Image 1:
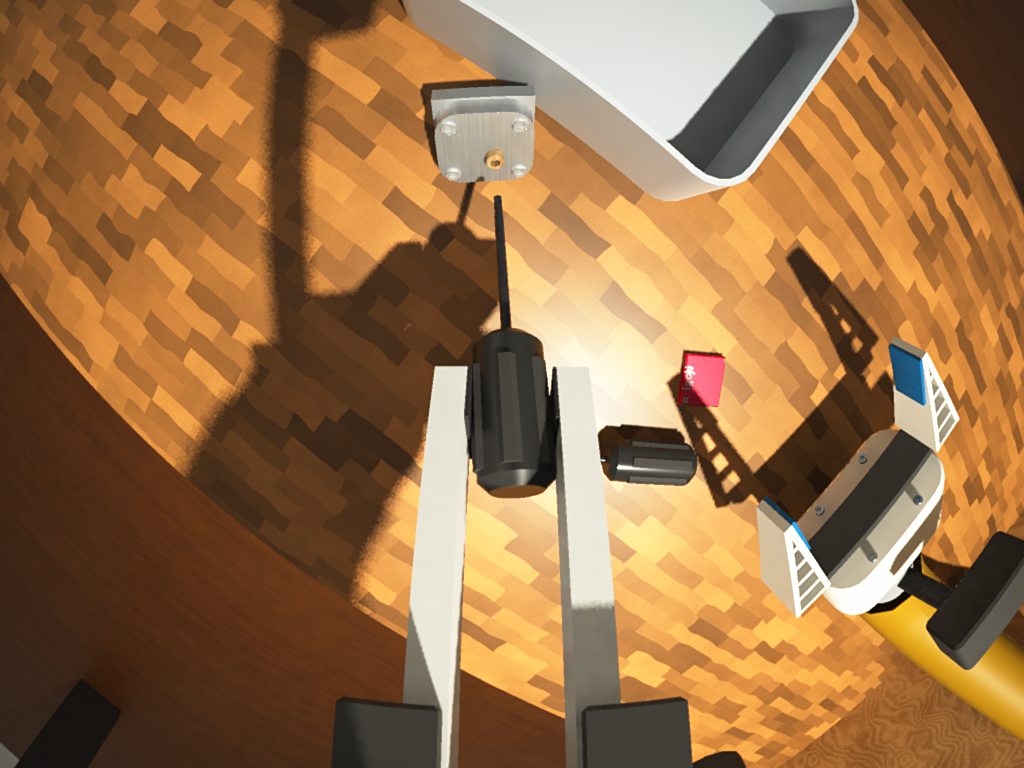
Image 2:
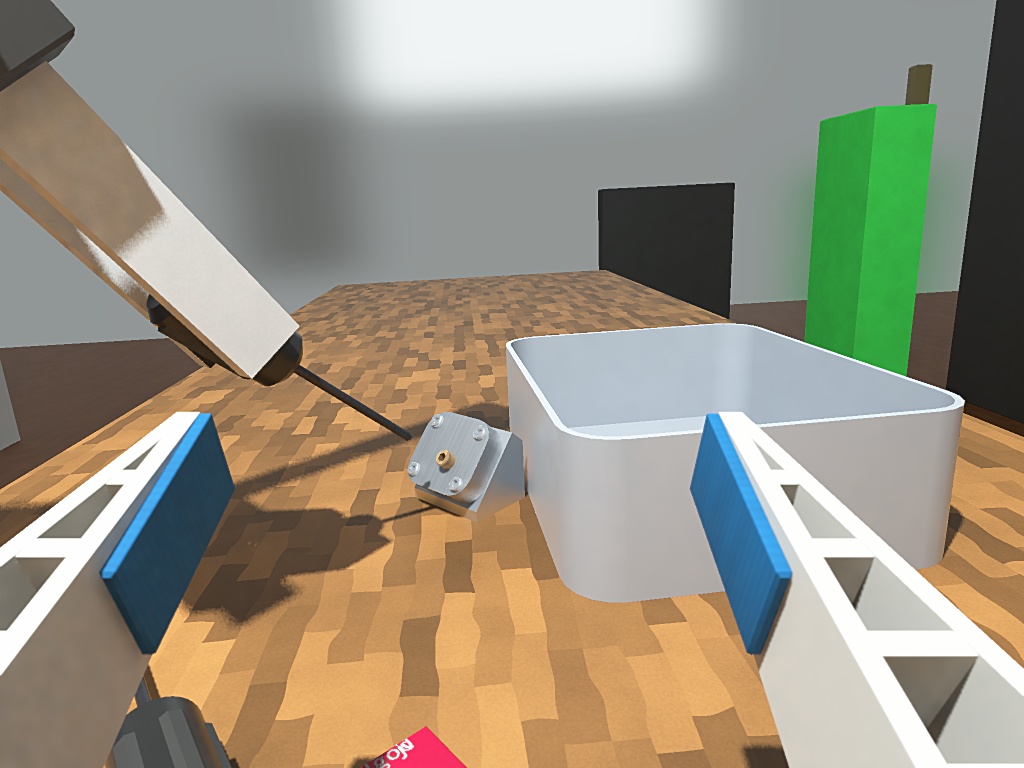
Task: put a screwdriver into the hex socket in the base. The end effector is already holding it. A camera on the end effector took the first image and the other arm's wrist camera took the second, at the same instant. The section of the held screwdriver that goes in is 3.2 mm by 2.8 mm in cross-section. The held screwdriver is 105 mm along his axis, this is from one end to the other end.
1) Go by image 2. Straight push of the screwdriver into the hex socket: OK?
Yes. It's lined up and straight, so guide it straight in.
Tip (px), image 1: (497, 197)
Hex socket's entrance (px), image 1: (495, 163)
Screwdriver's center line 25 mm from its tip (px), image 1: (500, 248)
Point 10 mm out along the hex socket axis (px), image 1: (496, 179)
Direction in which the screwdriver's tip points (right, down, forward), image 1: [-0.06, -0.90, 0.44]
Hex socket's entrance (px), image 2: (441, 457)
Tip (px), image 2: (409, 437)
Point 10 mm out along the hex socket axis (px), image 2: (426, 447)
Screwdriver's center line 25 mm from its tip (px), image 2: (364, 410)
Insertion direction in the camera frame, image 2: [0.56, 0.46, 0.69]
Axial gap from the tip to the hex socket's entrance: 20.4 mm
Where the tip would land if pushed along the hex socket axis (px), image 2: (441, 457)
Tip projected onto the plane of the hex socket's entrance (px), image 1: (495, 163)
